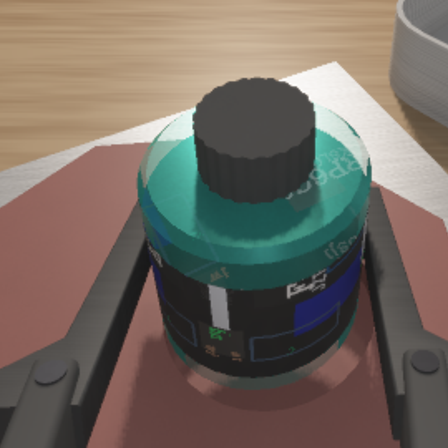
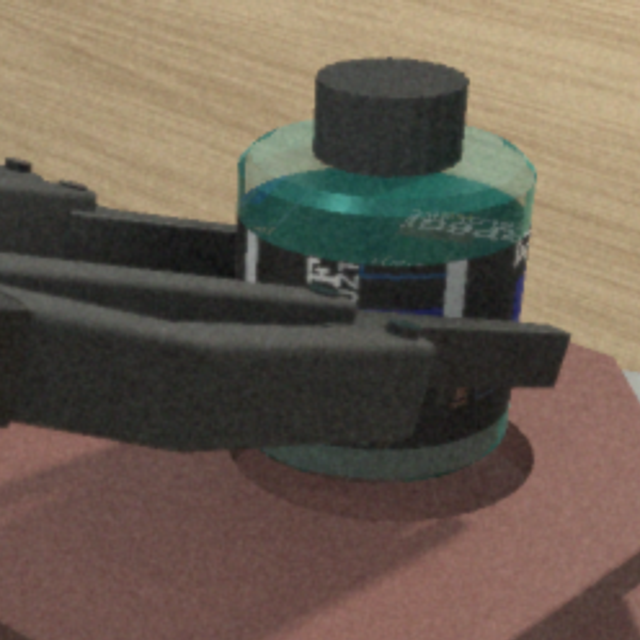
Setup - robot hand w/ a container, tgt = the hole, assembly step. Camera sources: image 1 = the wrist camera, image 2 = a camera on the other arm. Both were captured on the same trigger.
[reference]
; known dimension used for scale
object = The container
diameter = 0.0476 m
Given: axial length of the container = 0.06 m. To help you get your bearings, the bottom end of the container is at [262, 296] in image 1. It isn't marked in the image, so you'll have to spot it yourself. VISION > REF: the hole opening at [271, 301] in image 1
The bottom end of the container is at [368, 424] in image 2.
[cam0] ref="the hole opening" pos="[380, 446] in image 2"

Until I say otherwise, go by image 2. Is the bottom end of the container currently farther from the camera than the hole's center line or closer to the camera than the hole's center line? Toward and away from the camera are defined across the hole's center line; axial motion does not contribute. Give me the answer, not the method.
farther
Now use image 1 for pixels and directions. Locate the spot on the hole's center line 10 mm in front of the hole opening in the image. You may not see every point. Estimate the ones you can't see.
[270, 277]
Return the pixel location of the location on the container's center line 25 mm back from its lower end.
[259, 231]
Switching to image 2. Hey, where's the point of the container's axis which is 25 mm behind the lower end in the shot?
[377, 289]
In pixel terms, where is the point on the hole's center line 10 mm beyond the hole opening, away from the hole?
[384, 394]
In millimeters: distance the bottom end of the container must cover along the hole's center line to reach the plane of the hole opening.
3.8 mm
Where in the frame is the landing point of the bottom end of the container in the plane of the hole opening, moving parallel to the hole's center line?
[367, 443]
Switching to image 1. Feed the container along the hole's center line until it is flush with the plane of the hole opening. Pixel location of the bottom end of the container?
[262, 305]
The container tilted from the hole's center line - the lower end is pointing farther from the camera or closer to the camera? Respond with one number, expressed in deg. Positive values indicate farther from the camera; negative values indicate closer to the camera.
0
